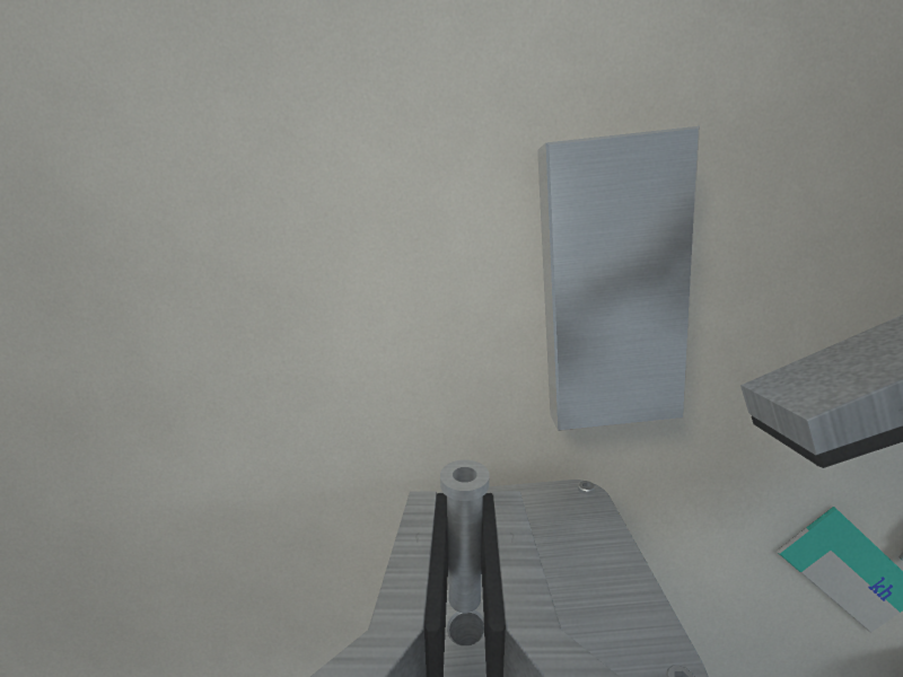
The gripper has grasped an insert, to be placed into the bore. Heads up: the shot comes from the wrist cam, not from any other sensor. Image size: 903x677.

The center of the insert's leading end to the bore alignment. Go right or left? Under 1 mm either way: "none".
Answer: none
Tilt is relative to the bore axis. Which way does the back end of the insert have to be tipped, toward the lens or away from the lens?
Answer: Away from the lens
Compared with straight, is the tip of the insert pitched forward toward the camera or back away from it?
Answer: The tip is pitched back away from the camera.
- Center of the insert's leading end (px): [464, 597]
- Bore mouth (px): [466, 626]
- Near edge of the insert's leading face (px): [466, 613]
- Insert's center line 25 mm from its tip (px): [464, 490]
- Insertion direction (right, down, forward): [0.09, 0.95, 0.28]
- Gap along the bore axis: 7 mm
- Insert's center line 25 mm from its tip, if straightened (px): [452, 486]
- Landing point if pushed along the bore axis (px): [468, 626]
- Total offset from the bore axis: 0 mm
